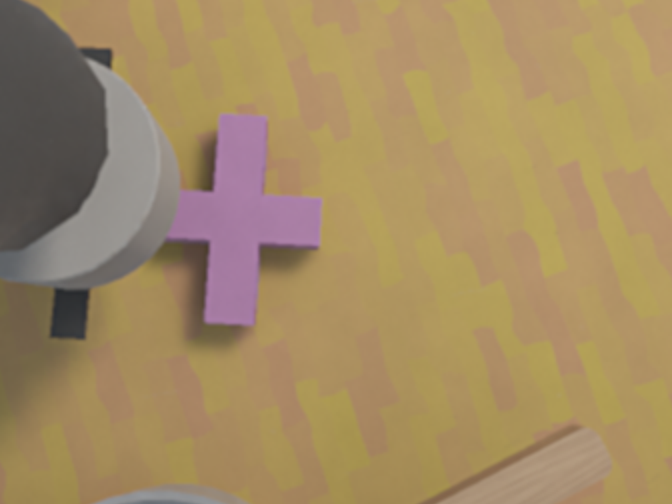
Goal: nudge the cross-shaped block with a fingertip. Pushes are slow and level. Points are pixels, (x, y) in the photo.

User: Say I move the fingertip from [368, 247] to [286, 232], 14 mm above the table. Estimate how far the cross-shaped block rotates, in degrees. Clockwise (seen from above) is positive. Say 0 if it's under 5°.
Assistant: 0
